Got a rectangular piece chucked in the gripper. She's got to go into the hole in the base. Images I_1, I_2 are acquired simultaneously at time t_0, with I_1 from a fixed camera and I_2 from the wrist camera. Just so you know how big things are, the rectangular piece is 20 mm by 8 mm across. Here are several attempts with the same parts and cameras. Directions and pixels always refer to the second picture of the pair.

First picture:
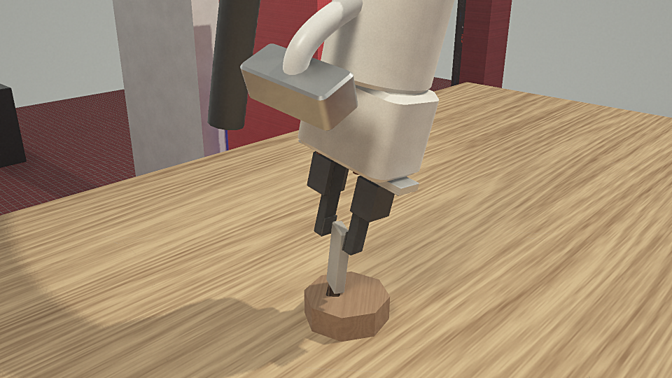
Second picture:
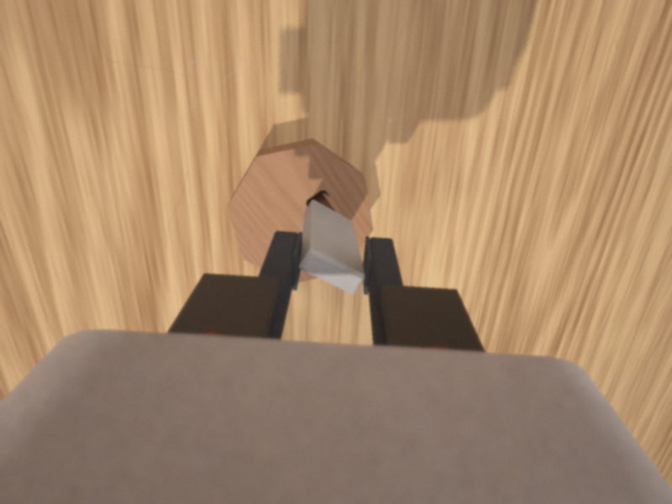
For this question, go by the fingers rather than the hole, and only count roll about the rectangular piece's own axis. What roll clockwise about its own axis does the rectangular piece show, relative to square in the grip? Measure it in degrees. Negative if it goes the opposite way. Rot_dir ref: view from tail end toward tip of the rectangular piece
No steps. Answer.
27
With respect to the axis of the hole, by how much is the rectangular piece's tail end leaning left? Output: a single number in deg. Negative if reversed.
5
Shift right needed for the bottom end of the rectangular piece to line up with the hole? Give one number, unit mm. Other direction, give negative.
0.4
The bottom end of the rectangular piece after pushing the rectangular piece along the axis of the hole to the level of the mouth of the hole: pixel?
(327, 216)

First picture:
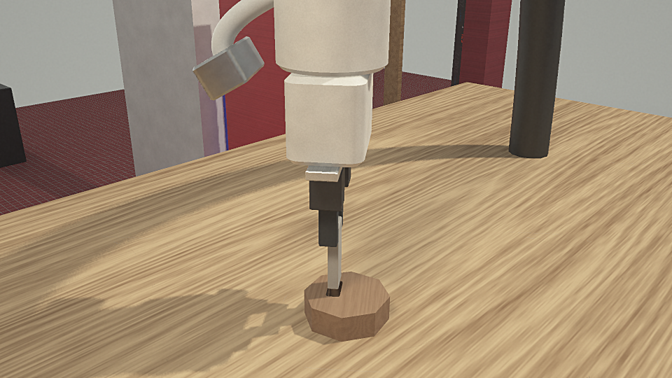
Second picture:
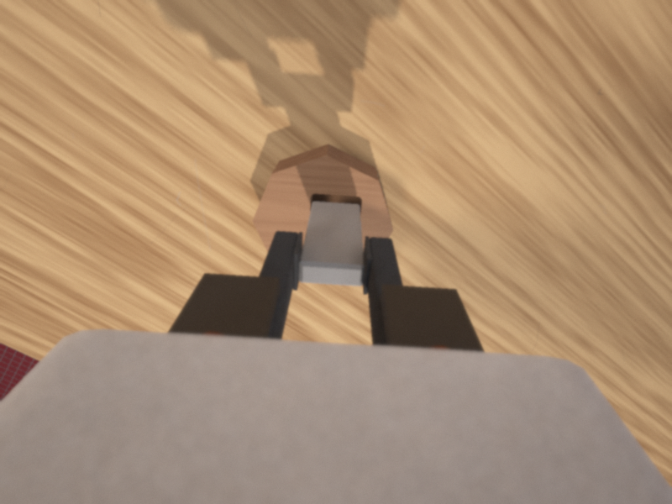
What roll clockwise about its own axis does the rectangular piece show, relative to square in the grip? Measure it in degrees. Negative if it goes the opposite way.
0
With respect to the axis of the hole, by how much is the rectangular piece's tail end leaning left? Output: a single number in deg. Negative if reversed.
0
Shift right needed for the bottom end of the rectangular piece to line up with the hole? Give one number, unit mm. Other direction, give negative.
0.0
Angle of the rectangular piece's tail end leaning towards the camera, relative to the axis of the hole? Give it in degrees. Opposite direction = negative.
0
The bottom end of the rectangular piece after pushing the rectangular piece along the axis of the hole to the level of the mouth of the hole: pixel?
(335, 206)

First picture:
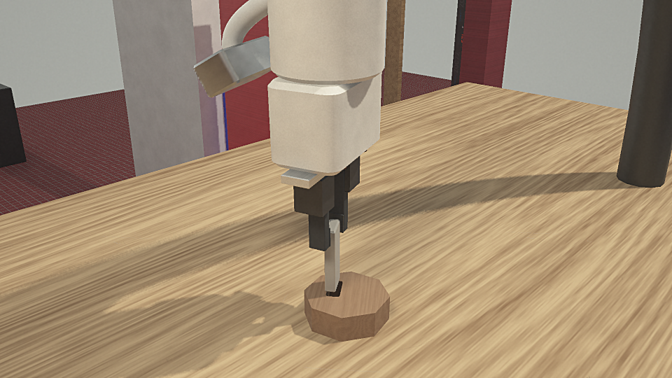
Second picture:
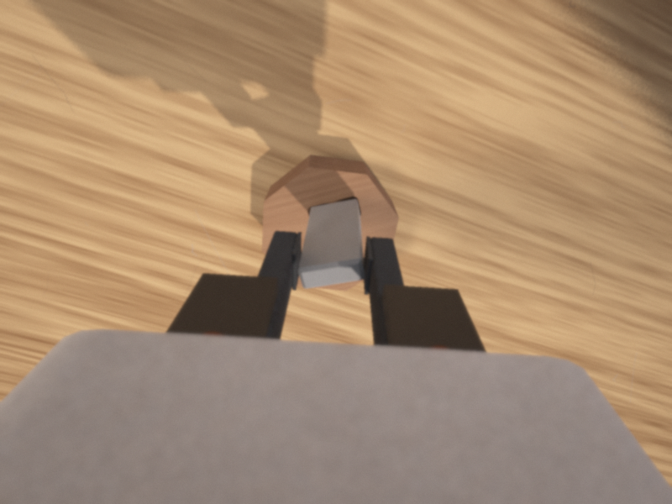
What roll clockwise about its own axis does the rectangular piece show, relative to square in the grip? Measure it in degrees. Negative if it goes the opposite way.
-15
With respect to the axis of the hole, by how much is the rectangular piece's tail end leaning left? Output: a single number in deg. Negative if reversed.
2
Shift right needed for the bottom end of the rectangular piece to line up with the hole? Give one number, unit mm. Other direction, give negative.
-0.5
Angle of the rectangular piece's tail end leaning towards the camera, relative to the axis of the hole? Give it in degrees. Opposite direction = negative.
0
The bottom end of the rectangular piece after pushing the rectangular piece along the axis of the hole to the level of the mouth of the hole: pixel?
(335, 208)

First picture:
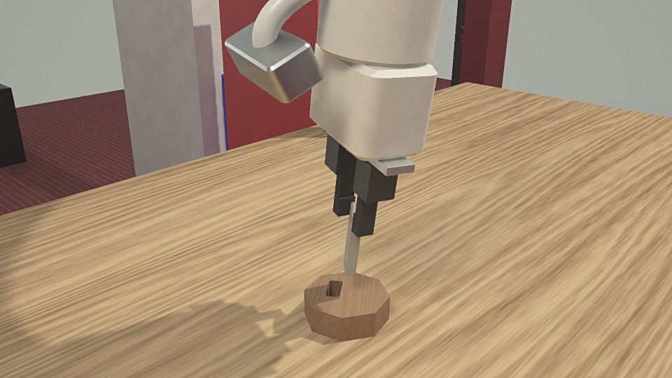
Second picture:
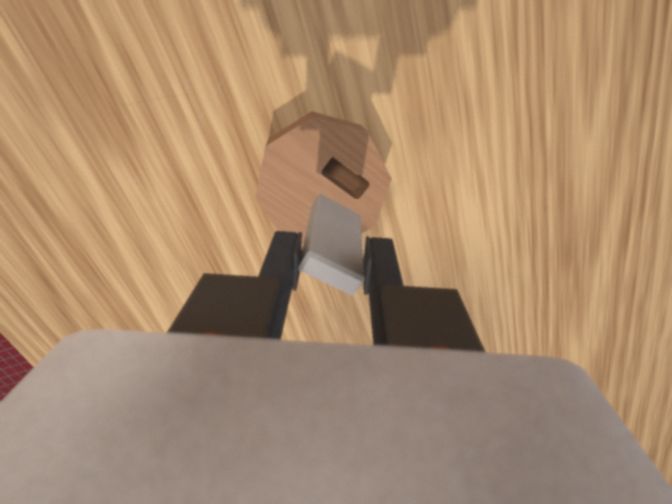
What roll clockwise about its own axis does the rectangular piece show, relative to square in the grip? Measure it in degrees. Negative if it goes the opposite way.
26
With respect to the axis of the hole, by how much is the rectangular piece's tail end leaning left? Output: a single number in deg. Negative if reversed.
7
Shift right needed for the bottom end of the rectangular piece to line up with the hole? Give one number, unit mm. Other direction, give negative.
8.7
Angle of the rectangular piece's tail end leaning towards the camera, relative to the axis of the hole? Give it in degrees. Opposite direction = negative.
0
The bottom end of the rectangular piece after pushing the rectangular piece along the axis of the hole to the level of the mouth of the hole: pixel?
(332, 197)

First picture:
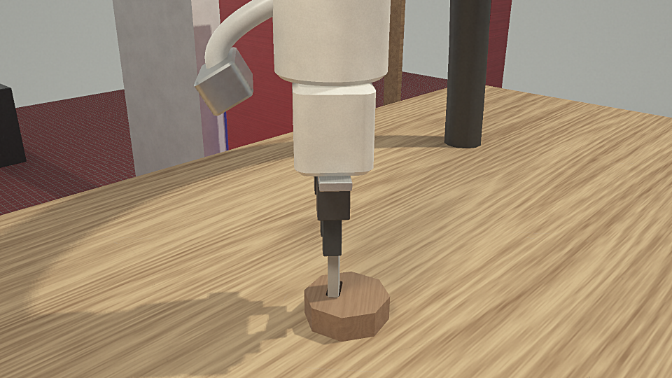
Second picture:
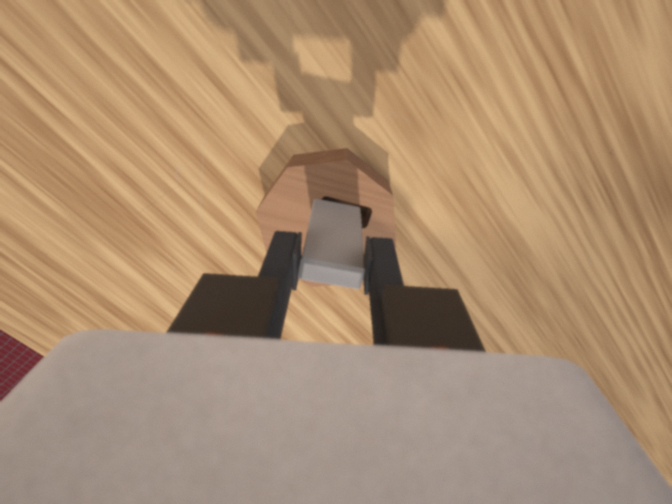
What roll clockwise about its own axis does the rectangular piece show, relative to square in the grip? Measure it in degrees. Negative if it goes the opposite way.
8
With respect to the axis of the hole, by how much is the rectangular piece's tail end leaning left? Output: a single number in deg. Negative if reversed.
0
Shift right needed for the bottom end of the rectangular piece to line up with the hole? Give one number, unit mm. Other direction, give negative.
4.1
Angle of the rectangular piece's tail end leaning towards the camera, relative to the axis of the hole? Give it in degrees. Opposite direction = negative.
0
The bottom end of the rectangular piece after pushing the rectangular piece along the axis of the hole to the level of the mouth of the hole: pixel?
(335, 210)

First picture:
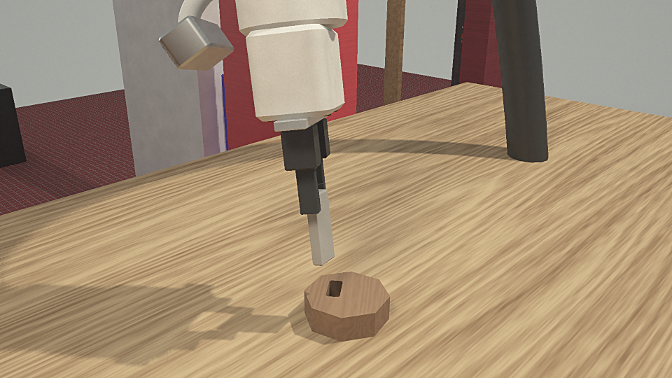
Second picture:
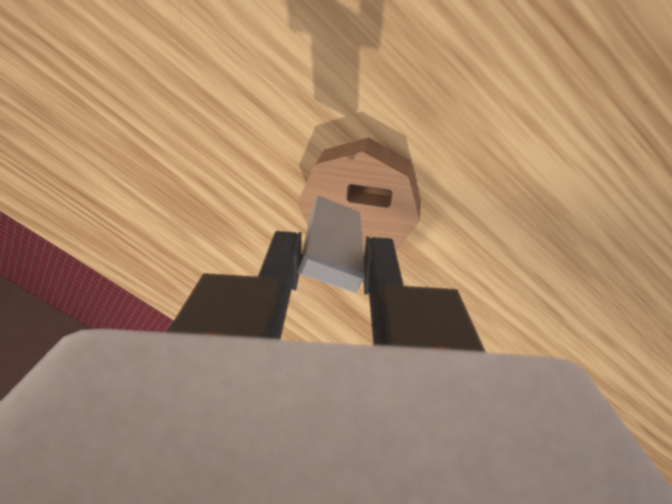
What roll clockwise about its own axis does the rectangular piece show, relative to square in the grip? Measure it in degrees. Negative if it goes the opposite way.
19
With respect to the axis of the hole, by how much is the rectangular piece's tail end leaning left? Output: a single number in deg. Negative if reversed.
-8
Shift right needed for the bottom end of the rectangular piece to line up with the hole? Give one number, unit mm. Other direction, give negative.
12.1
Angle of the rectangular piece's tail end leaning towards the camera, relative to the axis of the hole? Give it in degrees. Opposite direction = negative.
10
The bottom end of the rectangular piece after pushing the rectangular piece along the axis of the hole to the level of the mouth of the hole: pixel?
(348, 181)
